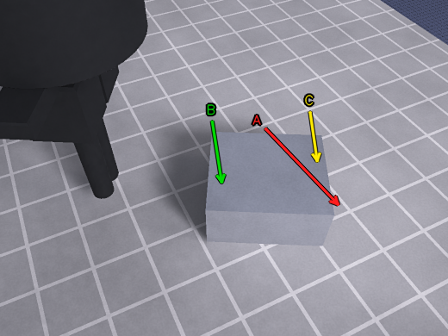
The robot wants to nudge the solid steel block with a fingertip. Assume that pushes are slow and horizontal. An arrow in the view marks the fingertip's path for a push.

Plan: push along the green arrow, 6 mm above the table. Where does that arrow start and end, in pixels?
From (212, 121) to (221, 182)

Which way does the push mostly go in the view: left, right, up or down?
down

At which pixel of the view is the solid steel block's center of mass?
(265, 187)

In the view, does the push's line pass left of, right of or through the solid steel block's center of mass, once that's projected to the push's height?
Left of it

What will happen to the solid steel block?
It slides, and turns counterclockwise by about 30° (seen from above).
